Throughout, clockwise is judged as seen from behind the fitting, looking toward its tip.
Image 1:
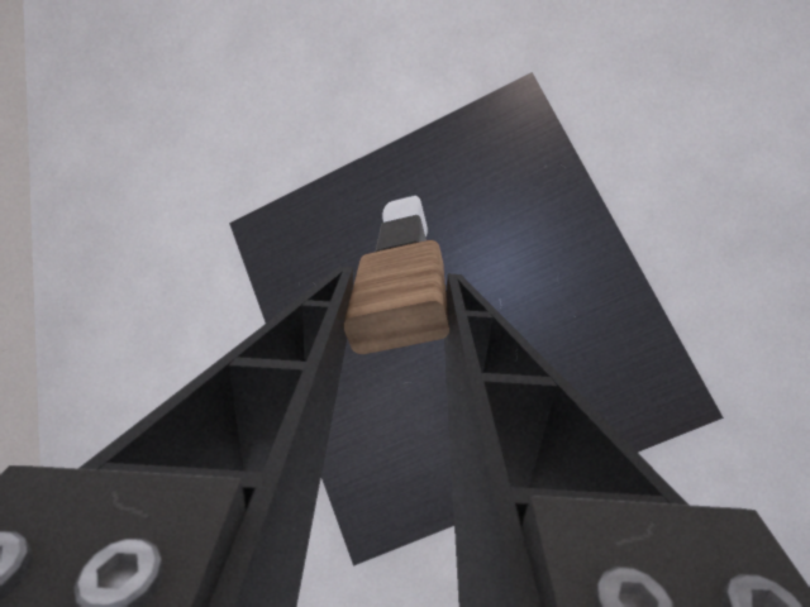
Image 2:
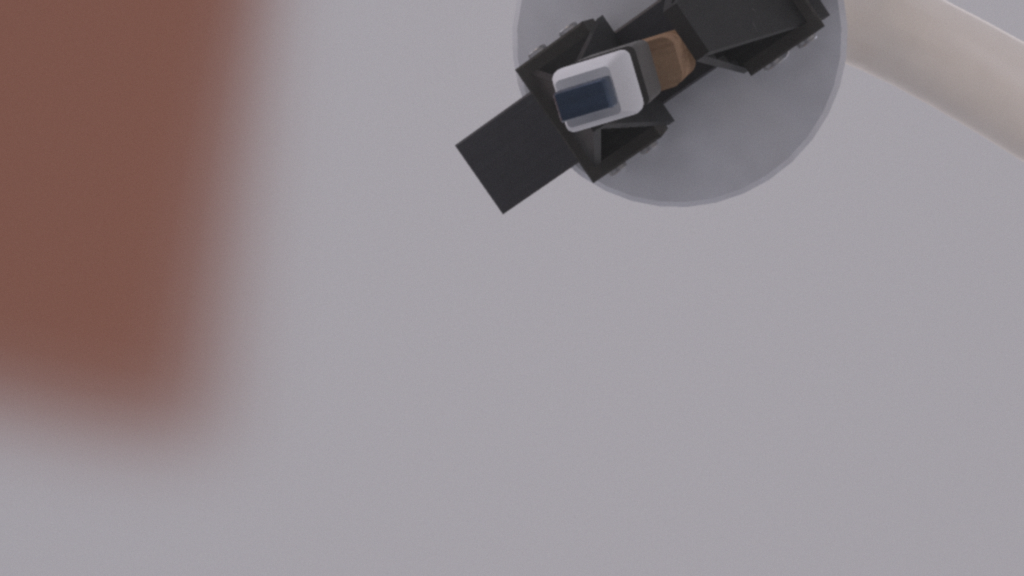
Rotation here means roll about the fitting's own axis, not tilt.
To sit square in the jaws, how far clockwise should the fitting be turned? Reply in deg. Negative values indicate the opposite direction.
18.0
